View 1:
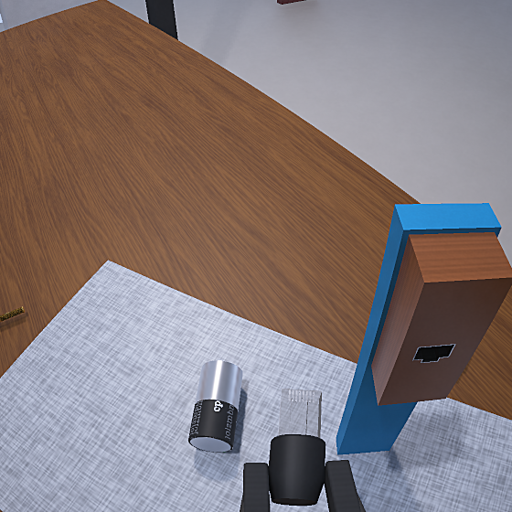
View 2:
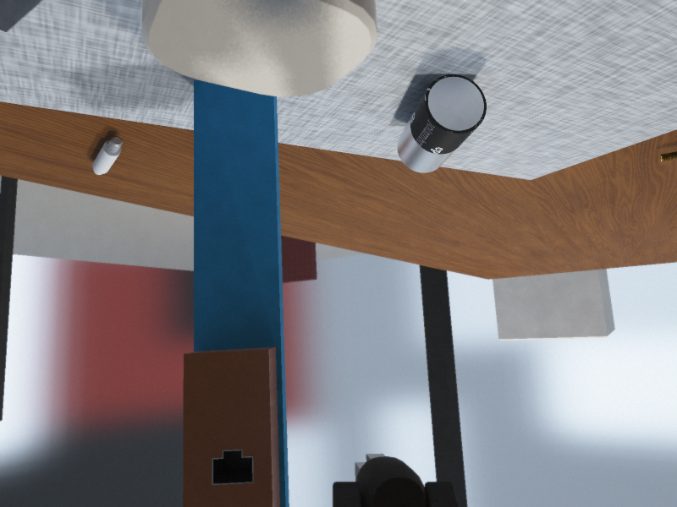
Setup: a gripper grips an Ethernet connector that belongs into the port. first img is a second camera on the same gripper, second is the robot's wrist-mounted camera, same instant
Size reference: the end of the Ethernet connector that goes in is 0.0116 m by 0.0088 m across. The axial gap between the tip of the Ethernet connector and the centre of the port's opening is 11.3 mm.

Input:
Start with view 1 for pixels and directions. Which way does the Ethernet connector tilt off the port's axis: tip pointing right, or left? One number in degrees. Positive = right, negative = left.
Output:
6.7
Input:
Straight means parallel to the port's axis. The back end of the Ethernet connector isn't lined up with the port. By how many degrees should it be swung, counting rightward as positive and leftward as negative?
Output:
+6.7°
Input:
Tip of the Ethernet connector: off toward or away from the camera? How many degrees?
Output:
Toward, 2.5°
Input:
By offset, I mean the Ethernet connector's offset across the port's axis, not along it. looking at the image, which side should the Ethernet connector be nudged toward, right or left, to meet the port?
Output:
right
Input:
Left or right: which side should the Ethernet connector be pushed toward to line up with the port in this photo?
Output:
right
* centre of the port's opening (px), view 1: (434, 352)
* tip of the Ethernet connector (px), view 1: (300, 393)
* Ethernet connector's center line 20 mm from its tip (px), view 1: (297, 458)
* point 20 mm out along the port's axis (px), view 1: (447, 407)
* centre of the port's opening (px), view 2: (232, 470)
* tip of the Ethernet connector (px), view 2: (374, 473)
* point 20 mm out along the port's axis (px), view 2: (216, 492)
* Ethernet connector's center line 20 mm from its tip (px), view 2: (388, 491)
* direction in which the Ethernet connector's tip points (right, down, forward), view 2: [-0.10, 0.24, 0.97]
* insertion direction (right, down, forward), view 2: [0.00, 0.17, 0.99]
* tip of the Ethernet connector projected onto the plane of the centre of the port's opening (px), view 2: (372, 462)
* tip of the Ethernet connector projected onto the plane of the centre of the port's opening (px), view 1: (298, 361)
